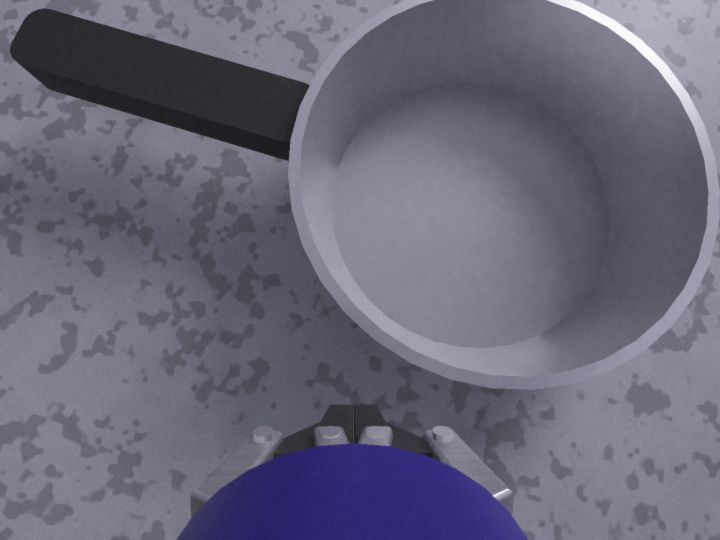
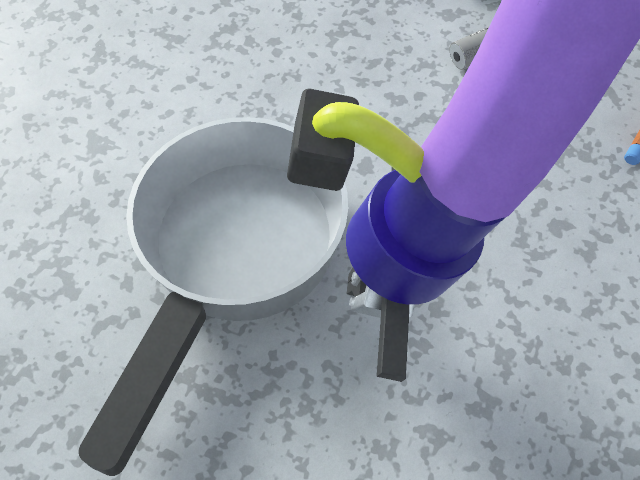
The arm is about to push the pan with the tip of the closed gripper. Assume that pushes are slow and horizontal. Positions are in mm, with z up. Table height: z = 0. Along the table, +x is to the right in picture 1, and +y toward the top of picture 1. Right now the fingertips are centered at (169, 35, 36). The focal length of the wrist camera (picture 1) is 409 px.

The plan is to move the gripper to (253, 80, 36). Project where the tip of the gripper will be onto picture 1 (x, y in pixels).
(630, 284)

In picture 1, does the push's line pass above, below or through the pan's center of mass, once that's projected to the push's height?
Below it

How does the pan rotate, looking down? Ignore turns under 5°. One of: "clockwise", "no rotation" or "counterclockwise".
counterclockwise

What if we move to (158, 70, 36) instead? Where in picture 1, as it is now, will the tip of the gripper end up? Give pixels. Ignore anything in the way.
(313, 315)
